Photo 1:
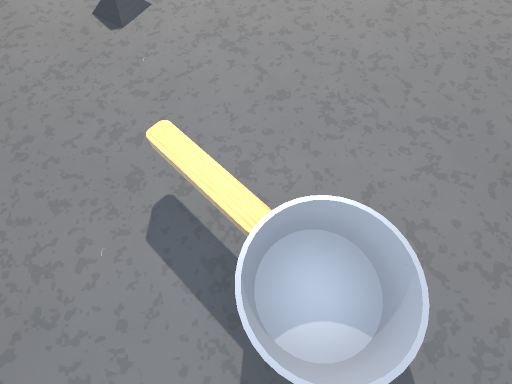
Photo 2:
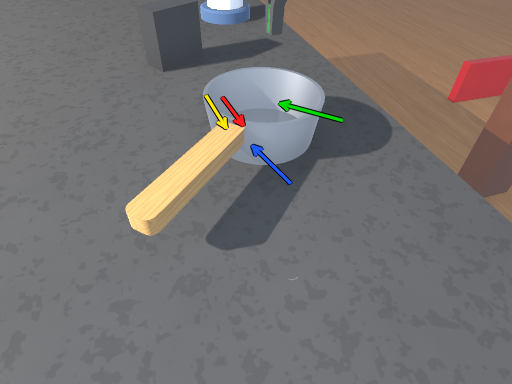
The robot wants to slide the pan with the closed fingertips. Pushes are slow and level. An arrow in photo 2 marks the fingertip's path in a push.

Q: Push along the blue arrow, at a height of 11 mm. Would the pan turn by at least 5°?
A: Yes.
